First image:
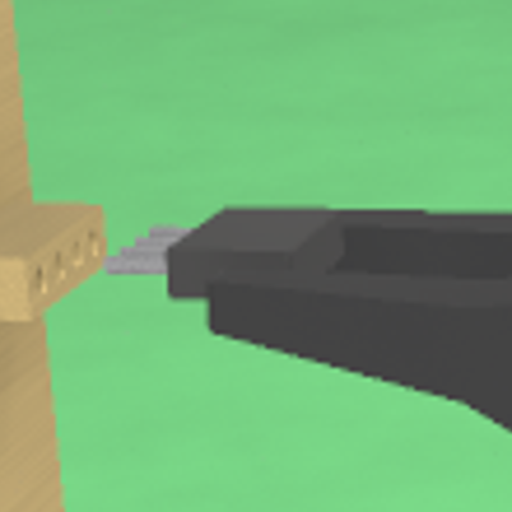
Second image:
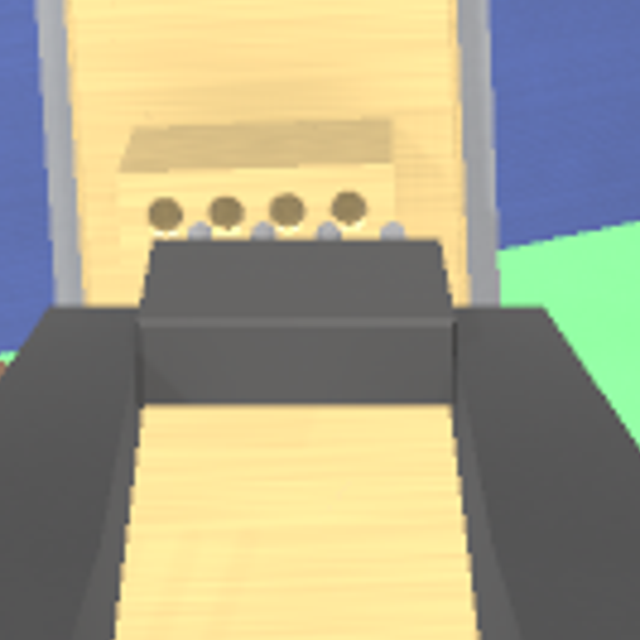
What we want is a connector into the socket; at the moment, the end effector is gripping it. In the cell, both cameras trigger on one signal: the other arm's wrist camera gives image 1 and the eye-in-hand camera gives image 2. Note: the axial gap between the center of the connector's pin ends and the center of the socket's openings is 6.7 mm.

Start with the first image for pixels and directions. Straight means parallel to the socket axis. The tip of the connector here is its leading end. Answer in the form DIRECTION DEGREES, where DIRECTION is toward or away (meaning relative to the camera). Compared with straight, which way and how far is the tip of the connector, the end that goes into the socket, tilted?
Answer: toward 2

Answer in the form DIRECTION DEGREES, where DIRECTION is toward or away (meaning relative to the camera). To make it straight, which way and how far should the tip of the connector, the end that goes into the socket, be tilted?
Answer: away 2

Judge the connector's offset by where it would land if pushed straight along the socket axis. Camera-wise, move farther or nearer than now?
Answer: Nearer

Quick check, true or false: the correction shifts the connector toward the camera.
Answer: True
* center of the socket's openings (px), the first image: (67, 261)
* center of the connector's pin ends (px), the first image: (129, 249)
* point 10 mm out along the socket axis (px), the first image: (144, 264)
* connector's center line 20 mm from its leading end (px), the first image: (287, 253)
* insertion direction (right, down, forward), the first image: [-0.94, -0.06, 0.35]
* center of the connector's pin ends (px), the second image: (296, 234)
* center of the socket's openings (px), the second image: (256, 213)
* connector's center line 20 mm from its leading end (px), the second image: (296, 340)
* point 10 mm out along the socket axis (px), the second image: (249, 259)
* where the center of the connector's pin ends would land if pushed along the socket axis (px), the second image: (299, 204)
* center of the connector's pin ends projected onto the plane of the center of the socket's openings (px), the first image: (79, 247)
